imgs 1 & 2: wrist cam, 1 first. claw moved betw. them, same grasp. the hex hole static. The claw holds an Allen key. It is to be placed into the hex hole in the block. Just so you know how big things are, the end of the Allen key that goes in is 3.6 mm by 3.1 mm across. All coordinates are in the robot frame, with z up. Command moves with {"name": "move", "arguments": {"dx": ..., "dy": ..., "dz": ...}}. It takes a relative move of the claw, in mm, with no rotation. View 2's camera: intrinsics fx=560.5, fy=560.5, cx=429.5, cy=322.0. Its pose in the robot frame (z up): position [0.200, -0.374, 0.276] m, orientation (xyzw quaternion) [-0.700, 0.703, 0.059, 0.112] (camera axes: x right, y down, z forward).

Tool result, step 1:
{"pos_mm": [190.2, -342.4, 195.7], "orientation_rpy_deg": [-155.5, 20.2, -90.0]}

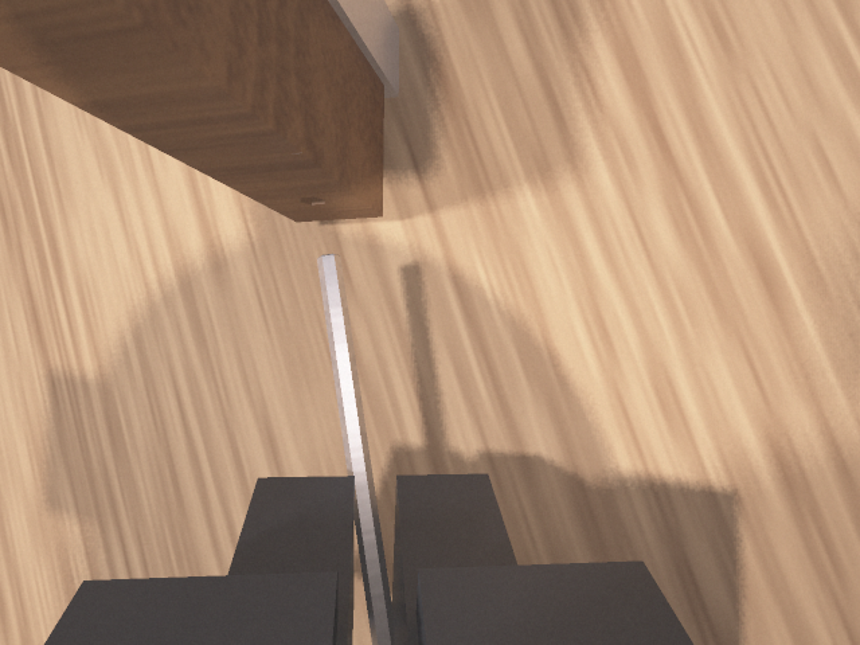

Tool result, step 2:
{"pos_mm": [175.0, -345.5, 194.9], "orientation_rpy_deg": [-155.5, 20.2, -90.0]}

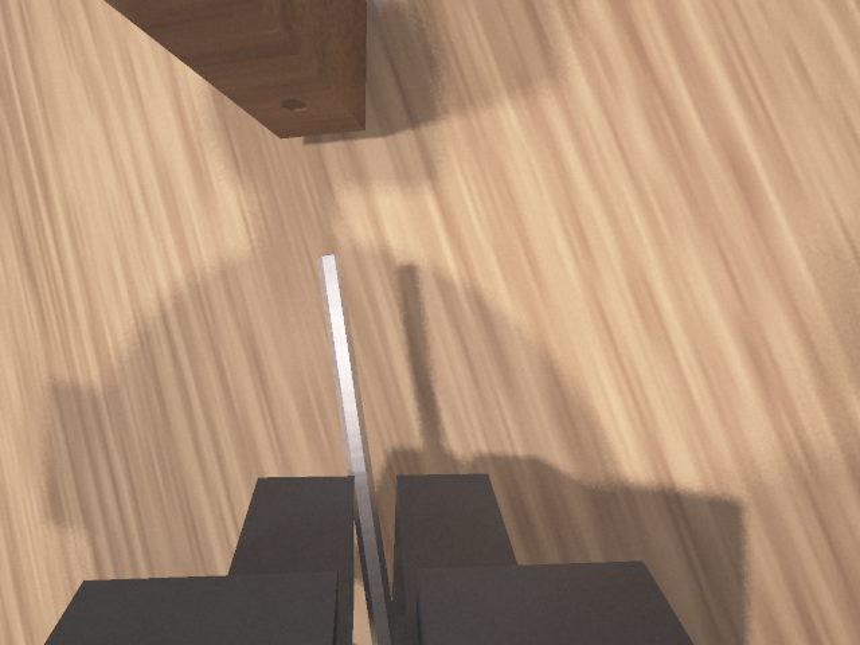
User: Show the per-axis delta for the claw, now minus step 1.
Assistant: [-15.2, -3.1, -0.8]

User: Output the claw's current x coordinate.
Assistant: 175.0 mm
